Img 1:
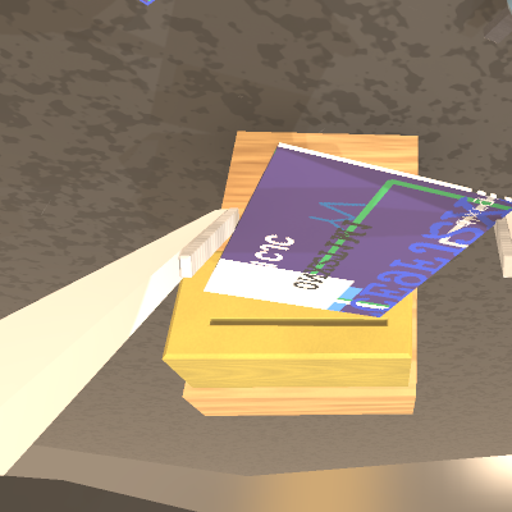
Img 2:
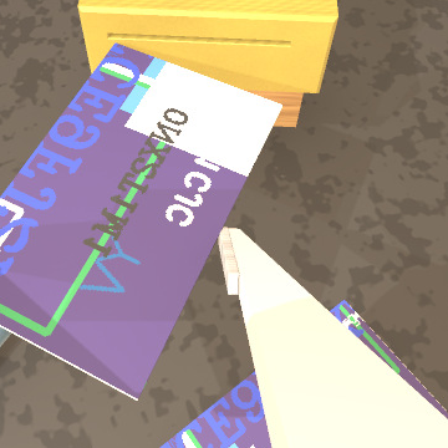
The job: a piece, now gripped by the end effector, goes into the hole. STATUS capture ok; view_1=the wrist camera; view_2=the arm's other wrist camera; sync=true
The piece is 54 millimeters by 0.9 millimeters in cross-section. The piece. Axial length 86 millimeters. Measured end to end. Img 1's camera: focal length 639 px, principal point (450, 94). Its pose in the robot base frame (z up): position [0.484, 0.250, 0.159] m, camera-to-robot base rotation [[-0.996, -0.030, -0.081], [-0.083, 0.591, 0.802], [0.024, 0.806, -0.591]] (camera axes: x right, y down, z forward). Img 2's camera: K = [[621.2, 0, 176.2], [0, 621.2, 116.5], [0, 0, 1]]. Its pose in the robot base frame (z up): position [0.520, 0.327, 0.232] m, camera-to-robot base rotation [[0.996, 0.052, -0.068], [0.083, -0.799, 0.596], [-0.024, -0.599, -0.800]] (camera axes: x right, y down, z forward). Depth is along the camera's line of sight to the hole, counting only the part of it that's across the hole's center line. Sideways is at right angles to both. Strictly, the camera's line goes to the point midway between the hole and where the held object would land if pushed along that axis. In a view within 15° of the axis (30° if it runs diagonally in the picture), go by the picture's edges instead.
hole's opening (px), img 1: (299, 321)
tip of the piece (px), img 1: (296, 303)
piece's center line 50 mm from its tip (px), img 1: (350, 240)
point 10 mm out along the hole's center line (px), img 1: (296, 311)
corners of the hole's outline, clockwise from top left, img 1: (211, 318), (386, 318), (386, 325), (210, 325)
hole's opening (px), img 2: (198, 40)
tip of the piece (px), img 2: (196, 73)
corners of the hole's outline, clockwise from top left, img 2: (108, 33), (289, 41), (288, 46), (109, 38)
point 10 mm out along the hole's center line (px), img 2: (196, 64)
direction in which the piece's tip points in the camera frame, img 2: [0.44, -0.73, 0.52]
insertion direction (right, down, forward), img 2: [0.08, -0.80, 0.60]
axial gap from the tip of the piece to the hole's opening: 11.5 mm
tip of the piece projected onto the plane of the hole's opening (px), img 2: (198, 44)
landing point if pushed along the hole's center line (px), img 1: (300, 315)
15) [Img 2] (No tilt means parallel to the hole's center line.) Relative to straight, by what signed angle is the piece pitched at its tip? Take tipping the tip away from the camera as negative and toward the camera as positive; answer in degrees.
+2°
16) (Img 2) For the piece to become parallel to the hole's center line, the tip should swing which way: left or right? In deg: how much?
left, 21 degrees
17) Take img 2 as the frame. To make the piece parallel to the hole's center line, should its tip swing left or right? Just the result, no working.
left
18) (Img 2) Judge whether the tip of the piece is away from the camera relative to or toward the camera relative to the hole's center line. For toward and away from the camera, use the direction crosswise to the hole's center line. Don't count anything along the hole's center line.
away
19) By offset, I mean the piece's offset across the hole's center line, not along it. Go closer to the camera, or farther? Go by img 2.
Closer.
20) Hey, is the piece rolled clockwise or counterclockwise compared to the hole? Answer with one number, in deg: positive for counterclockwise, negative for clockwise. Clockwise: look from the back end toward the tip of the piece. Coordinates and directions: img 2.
-1
